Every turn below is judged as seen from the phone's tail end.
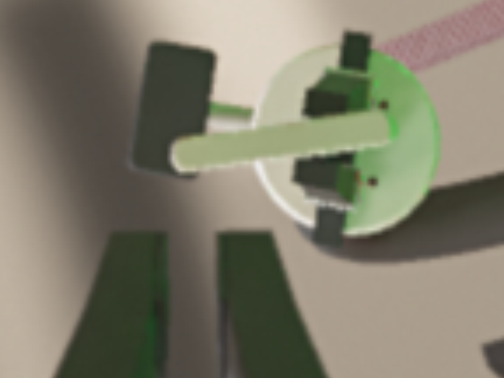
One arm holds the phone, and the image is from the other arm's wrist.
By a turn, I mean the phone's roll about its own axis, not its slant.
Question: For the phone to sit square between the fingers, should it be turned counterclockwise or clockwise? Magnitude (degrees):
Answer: Counterclockwise, 18°
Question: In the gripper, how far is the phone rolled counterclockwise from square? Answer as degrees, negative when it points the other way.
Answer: -18
